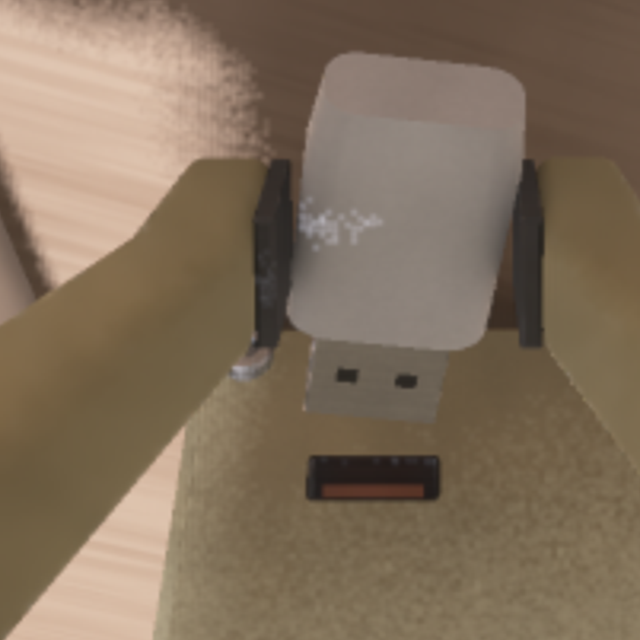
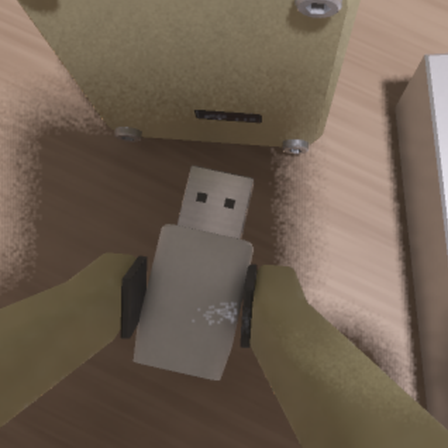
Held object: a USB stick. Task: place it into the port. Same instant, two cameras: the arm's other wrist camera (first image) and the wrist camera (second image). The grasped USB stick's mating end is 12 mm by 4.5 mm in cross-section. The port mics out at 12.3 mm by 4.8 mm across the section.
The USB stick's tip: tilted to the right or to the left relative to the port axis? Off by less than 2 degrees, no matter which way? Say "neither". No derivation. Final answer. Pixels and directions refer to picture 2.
right

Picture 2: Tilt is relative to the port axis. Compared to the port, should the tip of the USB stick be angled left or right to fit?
Left.

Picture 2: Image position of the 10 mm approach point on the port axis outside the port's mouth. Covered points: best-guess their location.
(223, 166)

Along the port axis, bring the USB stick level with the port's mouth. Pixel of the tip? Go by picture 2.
(228, 116)

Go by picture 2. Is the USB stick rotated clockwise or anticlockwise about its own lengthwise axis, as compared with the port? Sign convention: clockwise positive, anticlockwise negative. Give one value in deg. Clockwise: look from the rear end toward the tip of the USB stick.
0

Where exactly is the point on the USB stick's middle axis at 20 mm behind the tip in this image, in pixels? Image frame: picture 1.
(397, 246)

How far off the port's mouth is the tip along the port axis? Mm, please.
11.4 mm

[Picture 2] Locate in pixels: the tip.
(223, 174)

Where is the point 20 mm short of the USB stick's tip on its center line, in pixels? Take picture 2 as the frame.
(199, 276)

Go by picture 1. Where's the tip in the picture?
(370, 399)

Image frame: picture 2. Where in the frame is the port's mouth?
(228, 116)

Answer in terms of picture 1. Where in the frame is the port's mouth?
(373, 477)

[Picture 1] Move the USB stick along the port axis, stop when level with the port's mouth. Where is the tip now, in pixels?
(373, 477)

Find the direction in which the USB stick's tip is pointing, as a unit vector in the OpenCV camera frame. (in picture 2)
[0.21, -0.96, 0.16]

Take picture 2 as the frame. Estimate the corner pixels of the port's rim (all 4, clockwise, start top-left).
(195, 110), (260, 114), (260, 122), (197, 117)

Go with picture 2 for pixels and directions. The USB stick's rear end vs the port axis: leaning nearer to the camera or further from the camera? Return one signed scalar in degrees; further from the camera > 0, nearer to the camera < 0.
1

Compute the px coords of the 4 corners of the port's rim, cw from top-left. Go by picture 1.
(311, 457), (437, 457), (436, 498), (307, 498)

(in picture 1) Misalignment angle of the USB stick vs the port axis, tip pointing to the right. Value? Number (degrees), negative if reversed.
-8

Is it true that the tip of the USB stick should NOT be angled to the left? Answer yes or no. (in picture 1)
yes
